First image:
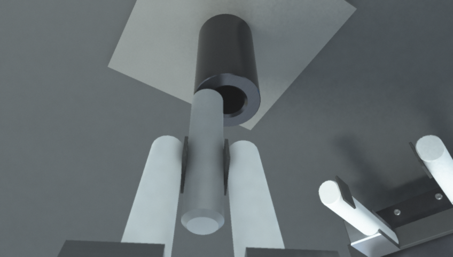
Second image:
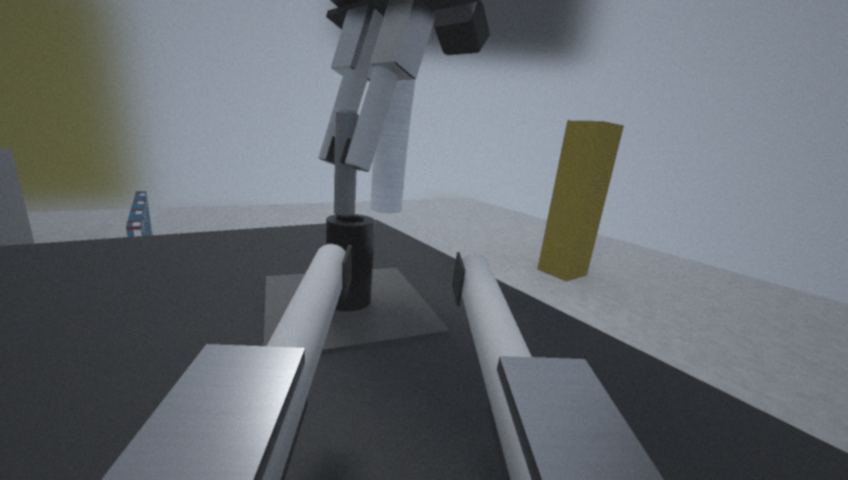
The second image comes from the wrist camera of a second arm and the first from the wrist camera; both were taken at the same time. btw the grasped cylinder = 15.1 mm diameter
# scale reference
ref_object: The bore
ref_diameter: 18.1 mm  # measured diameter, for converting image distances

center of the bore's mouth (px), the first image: (226, 102)
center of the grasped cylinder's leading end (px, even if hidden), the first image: (207, 98)
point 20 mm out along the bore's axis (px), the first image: (227, 129)
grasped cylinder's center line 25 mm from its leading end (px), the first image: (206, 134)
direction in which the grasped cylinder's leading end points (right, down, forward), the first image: [-0.01, -0.68, 0.73]
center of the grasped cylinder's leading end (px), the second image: (344, 215)
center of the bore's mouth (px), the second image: (351, 218)
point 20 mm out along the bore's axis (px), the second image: (352, 190)
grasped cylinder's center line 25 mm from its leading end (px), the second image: (345, 180)
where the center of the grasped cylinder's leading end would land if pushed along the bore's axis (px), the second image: (344, 215)
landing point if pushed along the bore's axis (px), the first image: (207, 98)
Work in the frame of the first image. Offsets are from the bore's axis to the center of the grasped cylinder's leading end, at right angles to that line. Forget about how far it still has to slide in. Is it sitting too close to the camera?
Yes
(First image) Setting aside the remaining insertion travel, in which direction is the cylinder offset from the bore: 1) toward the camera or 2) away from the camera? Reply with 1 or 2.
1
